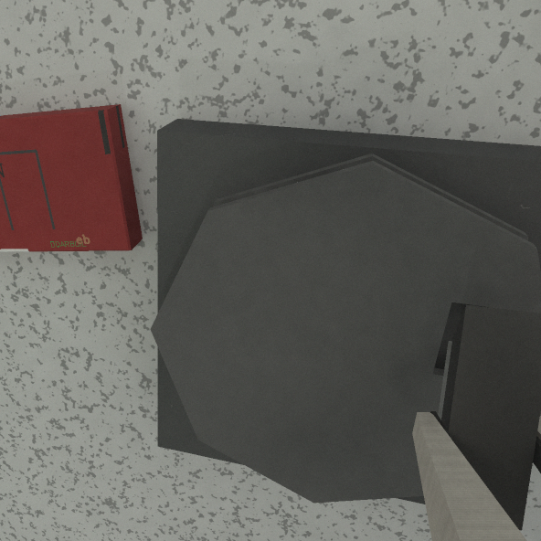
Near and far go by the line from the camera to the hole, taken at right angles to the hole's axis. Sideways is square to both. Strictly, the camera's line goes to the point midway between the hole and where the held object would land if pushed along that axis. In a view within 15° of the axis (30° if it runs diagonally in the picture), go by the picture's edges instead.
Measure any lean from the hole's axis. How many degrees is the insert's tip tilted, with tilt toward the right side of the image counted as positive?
-9°
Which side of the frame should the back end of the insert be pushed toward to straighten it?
Left
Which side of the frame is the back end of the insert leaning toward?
Right
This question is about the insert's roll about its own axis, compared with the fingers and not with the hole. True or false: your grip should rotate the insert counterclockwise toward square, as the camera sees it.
True
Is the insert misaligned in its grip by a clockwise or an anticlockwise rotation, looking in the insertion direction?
Clockwise
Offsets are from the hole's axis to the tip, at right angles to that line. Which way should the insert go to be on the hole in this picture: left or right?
right
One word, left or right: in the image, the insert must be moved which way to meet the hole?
right
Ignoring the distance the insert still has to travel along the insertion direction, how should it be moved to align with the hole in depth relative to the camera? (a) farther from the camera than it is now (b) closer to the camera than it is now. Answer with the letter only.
b
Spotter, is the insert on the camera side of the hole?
No
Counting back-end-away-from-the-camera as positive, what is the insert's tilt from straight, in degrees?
-19 degrees
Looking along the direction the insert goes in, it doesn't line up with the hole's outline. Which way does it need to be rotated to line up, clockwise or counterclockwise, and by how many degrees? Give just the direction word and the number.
clockwise 2
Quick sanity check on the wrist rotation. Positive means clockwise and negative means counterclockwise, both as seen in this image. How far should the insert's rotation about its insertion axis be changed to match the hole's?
2°
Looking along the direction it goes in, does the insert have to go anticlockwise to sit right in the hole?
No
